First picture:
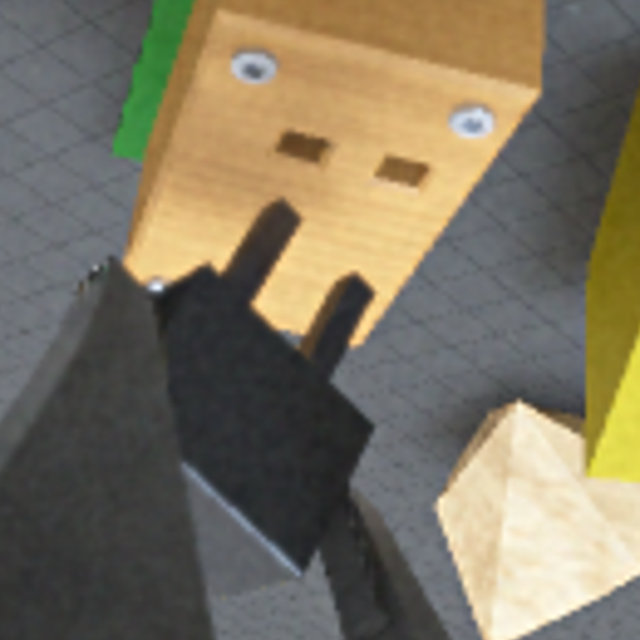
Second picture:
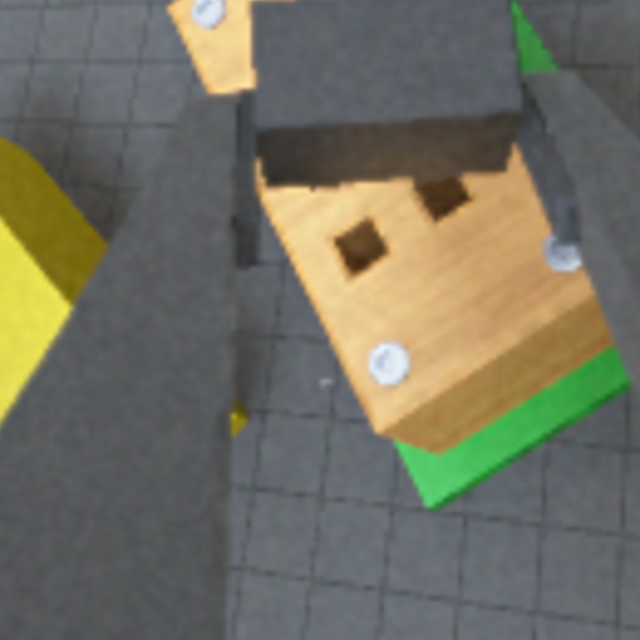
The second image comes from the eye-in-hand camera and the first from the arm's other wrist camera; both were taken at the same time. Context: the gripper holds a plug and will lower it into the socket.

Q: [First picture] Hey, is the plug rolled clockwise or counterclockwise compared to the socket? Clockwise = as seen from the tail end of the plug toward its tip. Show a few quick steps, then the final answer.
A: Across its tip, its midline runs from (271, 202) to (365, 297)
Matched to the socket, that would run from (258, 217) to (380, 284)
So it's rolled about 24° clockwise
Answer: Clockwise

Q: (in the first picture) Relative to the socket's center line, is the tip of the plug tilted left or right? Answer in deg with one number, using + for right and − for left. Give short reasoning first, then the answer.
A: Tip at (319, 250)
30 mm back along its center line: (206, 447)
If it were straight, that would be at (287, 503)
The difference has a component of 85.5 px left
At about 9.97 px/mm, that's 85.5 / 9.97 = 8.6 mm
Its tail end leans asin(8.6 / 30) = 17° that way, so its tip points right
Answer: 17

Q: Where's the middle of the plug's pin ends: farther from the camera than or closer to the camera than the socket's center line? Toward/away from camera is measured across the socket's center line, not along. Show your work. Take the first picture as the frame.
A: The first picture: tip at (319, 250), socket at (352, 163)
The second picture: tip at (375, 171), socket at (399, 218)
Let g be the gap along the axis, d the offset away from the first picture's camera, and s the offset to the right in the first picture
s ≈ -2.5 mm
In the first picture it looks 10.1 mm out along the axis: 0.83 g + 0.56 d = 10.1
In the second picture it looks 5.3 mm out along the axis: 0.4 g + 0.9 d + 0.19 s = 5.3
Solving: g = 11.2 mm, d = 1.4 mm
Answer: Farther

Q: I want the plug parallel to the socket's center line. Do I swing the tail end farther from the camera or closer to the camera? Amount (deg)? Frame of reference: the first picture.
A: Farther, 14 degrees
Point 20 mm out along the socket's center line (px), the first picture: (334, 316)
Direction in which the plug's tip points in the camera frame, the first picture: [0.43, -0.62, 0.66]
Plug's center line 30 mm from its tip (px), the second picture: (382, 82)
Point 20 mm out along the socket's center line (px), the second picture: (340, 175)
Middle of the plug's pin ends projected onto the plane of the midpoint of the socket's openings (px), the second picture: (407, 195)
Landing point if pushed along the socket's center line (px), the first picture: (329, 167)

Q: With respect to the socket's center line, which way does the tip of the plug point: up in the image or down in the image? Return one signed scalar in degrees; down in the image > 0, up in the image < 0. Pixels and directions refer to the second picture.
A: 1
